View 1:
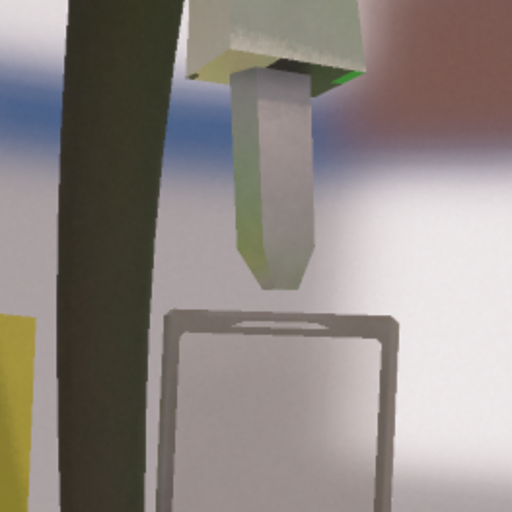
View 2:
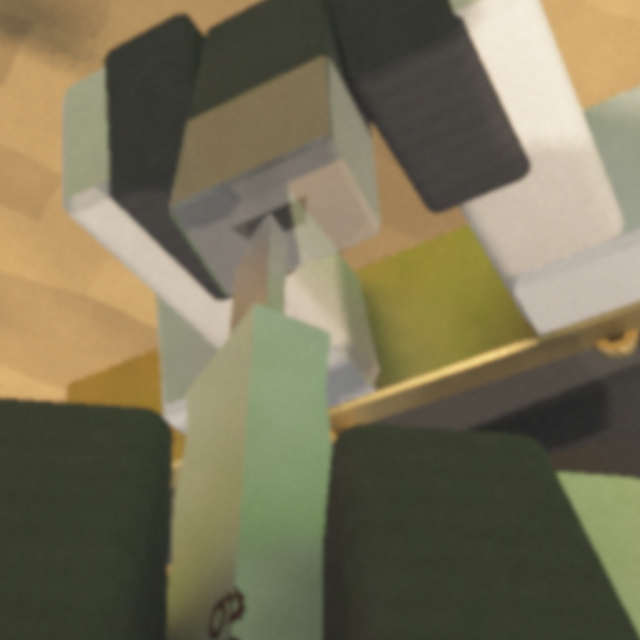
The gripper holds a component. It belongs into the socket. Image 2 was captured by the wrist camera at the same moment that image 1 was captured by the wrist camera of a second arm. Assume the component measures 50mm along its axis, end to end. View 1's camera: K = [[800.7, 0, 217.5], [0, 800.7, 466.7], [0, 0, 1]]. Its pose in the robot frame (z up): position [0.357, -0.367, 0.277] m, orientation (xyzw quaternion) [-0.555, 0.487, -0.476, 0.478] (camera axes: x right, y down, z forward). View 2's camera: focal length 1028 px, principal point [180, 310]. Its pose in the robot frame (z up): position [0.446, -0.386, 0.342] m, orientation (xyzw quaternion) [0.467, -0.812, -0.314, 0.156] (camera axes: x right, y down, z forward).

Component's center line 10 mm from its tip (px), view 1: [277, 121]
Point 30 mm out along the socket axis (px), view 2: [255, 551]
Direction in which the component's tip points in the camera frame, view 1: [0.05, 0.99, 0.14]
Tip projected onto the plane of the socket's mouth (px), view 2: [266, 208]
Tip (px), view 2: [265, 226]
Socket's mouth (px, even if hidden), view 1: [280, 324]
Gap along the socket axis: 2.4 mm
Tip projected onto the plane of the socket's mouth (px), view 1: [281, 328]
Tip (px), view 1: [283, 289]
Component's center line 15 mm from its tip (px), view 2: [254, 394]
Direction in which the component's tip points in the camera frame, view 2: [0.10, -0.73, 0.68]
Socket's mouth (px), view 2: [274, 223]
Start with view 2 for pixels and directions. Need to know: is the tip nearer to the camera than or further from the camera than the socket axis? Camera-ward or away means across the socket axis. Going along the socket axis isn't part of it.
Nearer
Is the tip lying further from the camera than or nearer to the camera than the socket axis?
Nearer
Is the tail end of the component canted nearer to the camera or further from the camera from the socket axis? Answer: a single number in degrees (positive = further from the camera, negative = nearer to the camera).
9
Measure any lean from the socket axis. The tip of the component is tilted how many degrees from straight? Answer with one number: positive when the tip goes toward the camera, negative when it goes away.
+9°
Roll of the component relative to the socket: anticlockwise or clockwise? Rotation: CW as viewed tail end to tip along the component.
Anticlockwise
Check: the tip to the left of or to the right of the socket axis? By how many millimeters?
0.6 mm left
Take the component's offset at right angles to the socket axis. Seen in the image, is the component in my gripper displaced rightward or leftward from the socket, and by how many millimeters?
Leftward, 0.6 mm
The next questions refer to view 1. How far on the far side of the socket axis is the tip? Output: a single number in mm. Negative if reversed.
1.4
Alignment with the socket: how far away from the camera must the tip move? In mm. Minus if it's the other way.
-1.4
